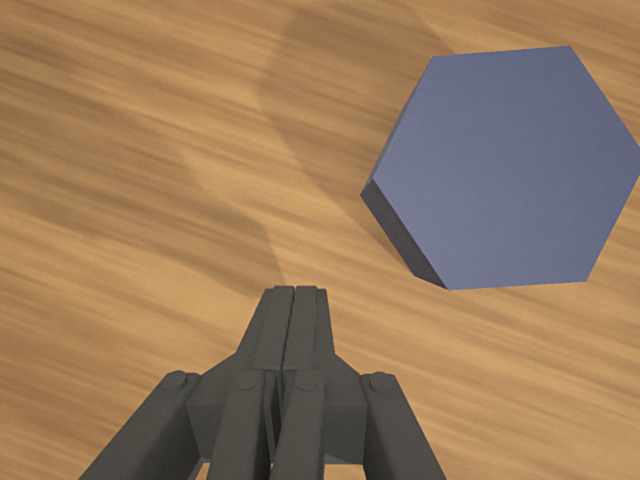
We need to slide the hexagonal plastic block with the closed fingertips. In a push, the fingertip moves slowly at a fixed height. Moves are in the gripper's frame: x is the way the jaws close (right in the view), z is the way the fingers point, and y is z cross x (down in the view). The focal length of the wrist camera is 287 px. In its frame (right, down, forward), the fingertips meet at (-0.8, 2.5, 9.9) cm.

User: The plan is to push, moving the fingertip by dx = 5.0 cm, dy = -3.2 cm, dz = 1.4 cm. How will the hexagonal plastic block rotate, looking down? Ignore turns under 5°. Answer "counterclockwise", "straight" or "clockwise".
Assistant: straight

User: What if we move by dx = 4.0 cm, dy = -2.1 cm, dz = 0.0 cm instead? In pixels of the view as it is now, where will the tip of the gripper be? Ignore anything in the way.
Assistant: (422, 258)
